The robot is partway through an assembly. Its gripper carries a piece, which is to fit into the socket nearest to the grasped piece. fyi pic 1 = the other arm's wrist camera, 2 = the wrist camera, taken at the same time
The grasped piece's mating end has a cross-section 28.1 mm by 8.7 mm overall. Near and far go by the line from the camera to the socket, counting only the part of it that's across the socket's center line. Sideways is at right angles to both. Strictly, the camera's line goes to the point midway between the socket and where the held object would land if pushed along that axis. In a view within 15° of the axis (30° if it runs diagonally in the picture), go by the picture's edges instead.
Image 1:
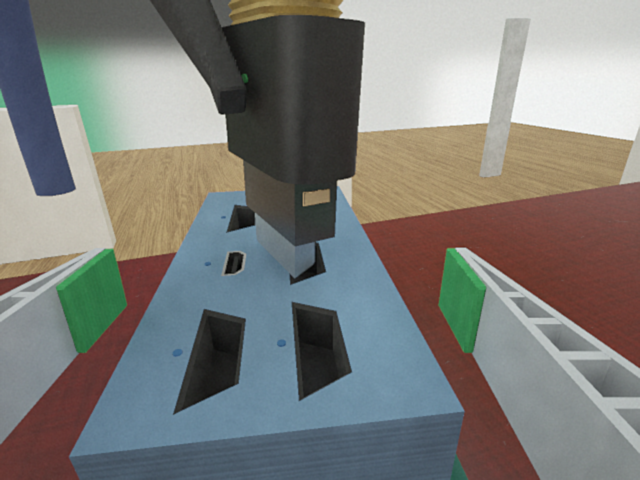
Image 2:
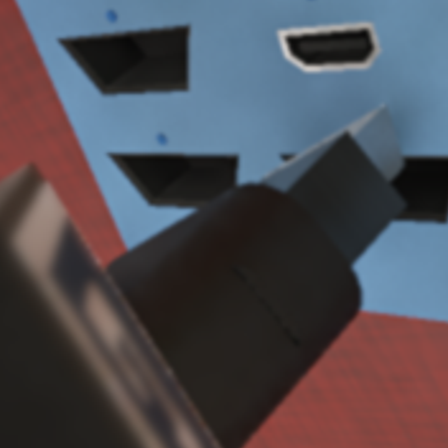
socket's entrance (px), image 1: (305, 257)
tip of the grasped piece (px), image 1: (286, 255)
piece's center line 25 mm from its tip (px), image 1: (285, 177)
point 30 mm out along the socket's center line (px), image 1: (301, 164)
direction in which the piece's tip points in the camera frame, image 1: [-0.02, 0.90, 0.43]
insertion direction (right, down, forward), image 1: [0.02, 0.90, 0.43]
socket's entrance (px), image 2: (375, 188)
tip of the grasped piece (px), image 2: (344, 160)
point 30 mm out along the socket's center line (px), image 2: (254, 308)
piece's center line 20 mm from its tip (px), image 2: (264, 243)
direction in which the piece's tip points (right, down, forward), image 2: [0.63, -0.60, 0.49]
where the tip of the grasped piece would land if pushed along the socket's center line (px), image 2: (353, 152)
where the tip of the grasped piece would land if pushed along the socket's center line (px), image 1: (287, 261)
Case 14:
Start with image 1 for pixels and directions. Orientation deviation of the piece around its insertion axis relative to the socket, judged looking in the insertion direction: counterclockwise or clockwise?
counterclockwise
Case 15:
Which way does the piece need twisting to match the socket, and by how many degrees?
Clockwise, 24.4°
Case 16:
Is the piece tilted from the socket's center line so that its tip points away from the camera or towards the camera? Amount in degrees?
0.5° away
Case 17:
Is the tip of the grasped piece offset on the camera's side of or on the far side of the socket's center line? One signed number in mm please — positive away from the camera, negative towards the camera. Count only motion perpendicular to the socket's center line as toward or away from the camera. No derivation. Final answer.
-2.1
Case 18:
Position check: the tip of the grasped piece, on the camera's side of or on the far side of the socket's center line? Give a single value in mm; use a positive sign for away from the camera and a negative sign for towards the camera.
-2.1
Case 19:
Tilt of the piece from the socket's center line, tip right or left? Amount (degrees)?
2.4° left
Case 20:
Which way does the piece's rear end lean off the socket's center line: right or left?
right
